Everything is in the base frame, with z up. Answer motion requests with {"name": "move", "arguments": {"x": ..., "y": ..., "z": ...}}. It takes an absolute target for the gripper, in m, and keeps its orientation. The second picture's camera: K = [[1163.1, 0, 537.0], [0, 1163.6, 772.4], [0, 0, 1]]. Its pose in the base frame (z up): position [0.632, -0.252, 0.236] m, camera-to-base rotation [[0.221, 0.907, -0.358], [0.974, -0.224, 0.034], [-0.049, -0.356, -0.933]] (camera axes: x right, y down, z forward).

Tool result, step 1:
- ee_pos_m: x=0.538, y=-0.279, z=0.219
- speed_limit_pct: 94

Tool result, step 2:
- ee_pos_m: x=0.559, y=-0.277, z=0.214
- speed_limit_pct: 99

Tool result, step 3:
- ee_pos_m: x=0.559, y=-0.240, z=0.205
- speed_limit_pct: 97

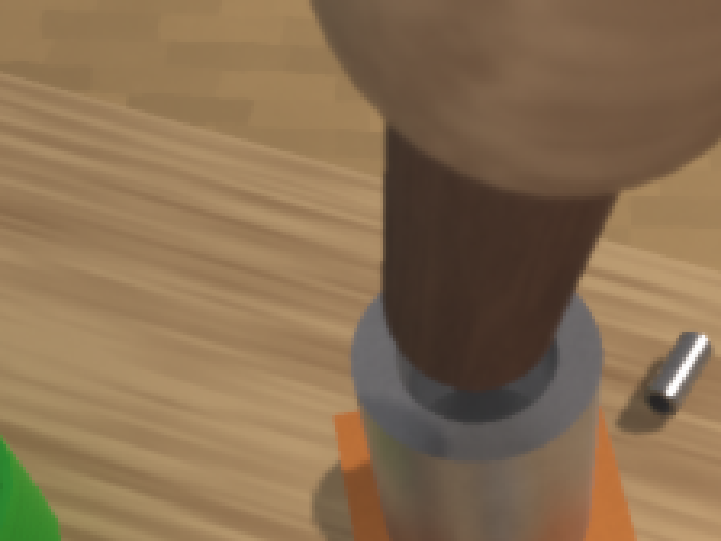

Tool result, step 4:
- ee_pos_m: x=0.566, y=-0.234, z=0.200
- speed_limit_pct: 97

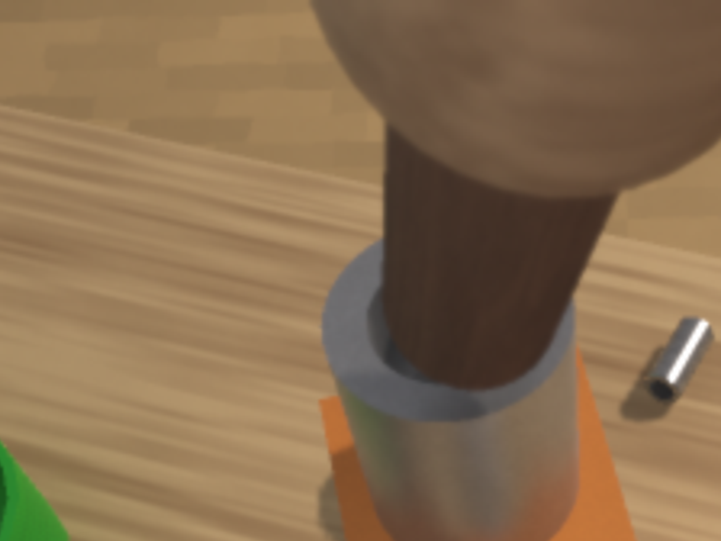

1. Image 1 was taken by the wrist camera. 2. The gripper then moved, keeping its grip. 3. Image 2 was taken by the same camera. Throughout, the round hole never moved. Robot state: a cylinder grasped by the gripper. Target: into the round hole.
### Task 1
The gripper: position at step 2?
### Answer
x=0.559, y=-0.277, z=0.214
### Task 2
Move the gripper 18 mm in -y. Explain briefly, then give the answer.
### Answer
Now at x=0.566, y=-0.234, z=0.200
Move by x=0.000, y=-0.018, z=0.000
x: 0.566 + 0.000 = 0.566
y: -0.234 - 0.018 = -0.252
z: 0.200 + 0.000 = 0.200
=> {"name": "move", "arguments": {"x": 0.566, "y": -0.252, "z": 0.200}}
